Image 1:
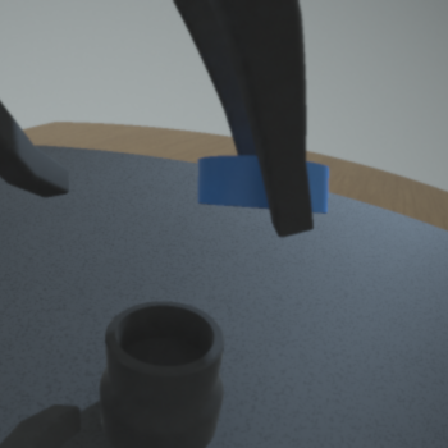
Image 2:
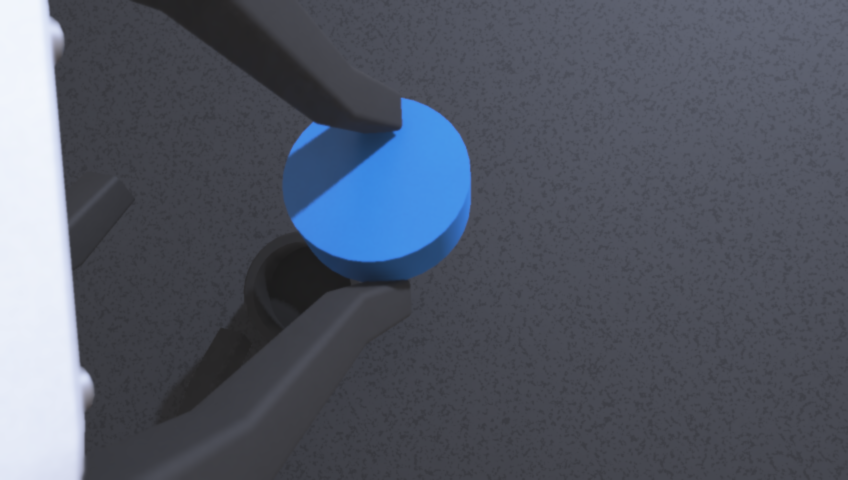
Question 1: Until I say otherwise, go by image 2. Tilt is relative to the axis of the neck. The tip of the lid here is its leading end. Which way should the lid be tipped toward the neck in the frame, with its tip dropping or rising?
rising

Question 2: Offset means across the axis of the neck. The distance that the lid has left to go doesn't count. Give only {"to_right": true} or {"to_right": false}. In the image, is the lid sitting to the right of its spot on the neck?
{"to_right": true}

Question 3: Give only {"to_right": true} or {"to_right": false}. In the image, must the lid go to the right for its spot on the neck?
{"to_right": false}

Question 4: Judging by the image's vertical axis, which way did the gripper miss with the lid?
Up

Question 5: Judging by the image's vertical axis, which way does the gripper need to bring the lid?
Down
